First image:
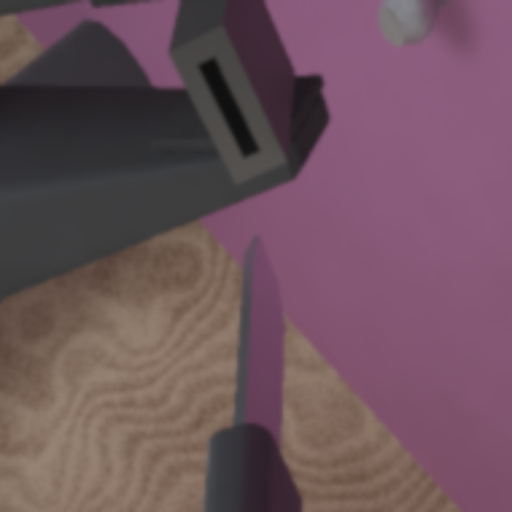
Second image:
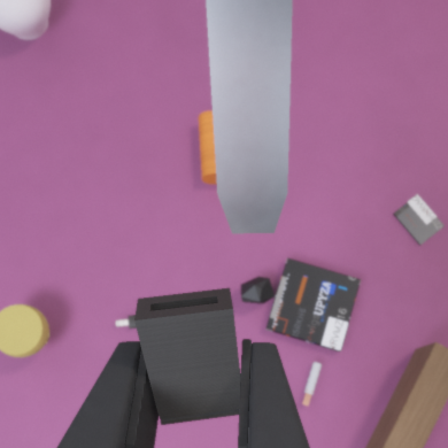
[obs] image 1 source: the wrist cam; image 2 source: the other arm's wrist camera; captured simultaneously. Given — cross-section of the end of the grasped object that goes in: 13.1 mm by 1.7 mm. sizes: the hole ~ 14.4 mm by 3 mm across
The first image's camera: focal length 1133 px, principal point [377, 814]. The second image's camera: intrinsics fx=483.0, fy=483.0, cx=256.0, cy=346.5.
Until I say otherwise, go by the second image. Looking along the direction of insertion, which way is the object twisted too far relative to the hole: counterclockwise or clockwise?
clockwise
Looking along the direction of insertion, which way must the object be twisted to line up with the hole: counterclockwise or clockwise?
counterclockwise
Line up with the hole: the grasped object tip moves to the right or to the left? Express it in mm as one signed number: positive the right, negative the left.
-15.9
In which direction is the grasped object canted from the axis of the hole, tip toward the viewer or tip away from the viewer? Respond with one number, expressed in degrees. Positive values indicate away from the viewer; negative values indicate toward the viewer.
0
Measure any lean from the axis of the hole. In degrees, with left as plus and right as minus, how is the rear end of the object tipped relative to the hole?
-3°
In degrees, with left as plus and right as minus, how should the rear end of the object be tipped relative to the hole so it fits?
+3°
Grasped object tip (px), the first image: [266, 259]
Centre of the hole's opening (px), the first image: [229, 109]
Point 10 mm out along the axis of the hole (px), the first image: [224, 142]
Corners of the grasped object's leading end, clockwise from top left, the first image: [254, 236], [259, 234], [278, 282], [273, 283]
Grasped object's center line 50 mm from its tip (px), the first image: [256, 486]
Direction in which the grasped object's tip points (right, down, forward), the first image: [-0.02, -0.86, 0.52]
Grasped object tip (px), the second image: [253, 232]
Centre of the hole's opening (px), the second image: [184, 303]
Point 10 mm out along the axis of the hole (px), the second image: [176, 261]
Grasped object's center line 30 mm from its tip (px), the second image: [250, 56]
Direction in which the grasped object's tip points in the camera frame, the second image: [0.01, 0.81, 0.58]
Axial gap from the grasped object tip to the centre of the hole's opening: 14.8 mm
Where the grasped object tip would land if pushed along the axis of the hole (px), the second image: [257, 297]
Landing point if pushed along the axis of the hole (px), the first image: [271, 208]
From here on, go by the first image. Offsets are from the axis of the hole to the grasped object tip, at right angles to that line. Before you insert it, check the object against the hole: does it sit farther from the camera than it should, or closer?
Farther
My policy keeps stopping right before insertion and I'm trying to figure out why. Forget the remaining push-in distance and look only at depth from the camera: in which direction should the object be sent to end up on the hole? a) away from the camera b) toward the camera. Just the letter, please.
b
